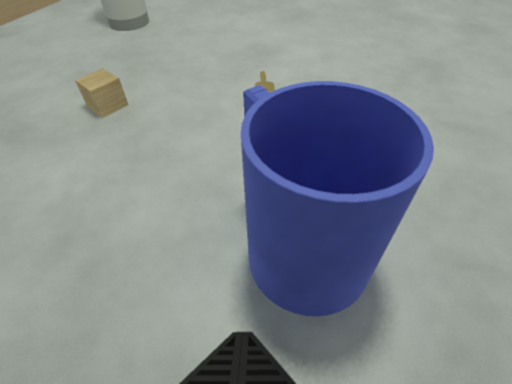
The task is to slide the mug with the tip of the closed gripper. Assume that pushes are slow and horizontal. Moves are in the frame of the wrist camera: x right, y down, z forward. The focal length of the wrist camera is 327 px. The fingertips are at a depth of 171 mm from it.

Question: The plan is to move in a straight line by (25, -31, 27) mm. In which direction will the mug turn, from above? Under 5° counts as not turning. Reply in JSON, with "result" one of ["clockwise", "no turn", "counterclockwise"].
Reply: {"result": "no turn"}

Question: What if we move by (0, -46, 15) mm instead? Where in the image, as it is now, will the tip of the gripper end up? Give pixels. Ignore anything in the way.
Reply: (243, 250)
